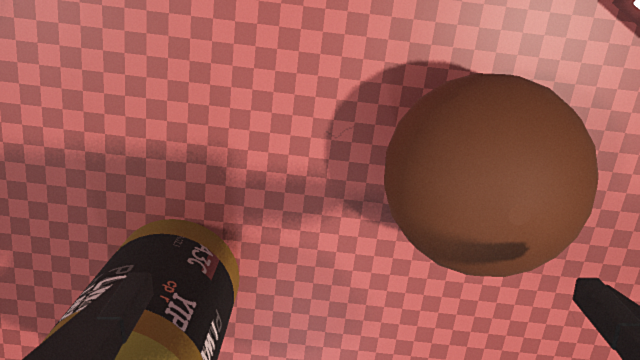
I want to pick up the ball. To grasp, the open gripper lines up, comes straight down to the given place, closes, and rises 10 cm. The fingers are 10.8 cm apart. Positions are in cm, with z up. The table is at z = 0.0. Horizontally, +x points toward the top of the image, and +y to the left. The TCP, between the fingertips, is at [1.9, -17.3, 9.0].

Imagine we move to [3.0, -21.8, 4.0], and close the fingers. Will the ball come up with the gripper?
Yes.

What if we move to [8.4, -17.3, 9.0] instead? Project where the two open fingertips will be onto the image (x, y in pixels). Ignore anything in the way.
[121, 19] and [621, 23]

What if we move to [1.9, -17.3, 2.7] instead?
[206, 195] and [497, 198]

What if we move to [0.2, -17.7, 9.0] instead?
[172, 339] and [576, 344]

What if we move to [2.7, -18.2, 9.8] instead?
[173, 269] and [628, 275]

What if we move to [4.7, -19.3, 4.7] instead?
[247, 135] and [588, 138]
